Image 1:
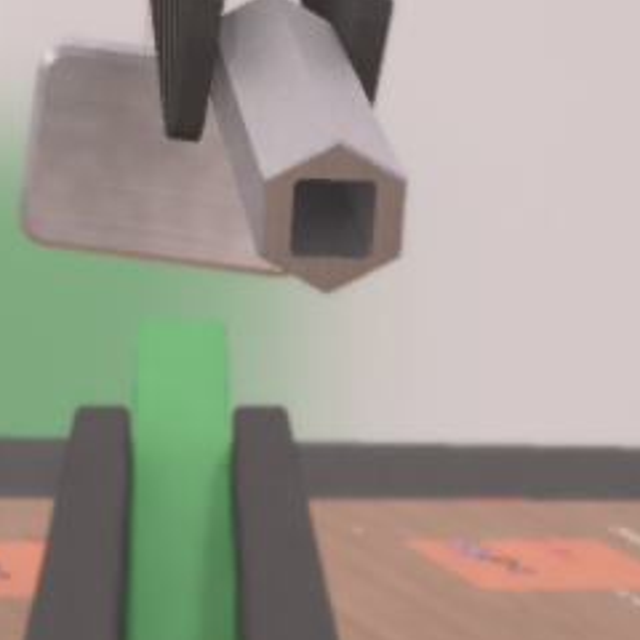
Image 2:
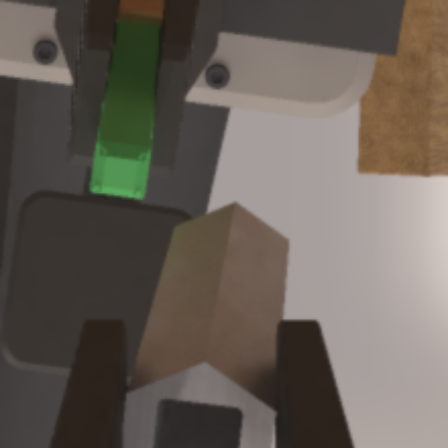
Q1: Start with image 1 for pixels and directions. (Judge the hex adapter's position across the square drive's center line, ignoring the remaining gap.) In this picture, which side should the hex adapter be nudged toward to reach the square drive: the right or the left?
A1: It should be nudged toward the left.
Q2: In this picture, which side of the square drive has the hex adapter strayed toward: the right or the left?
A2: It has strayed toward the right.
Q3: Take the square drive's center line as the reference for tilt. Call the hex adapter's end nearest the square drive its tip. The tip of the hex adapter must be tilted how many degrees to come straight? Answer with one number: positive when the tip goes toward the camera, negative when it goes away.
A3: -3.2°
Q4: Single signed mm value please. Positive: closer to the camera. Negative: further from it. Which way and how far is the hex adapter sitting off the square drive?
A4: -1.2
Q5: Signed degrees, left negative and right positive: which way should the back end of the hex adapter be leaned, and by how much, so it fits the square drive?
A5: +5.0°
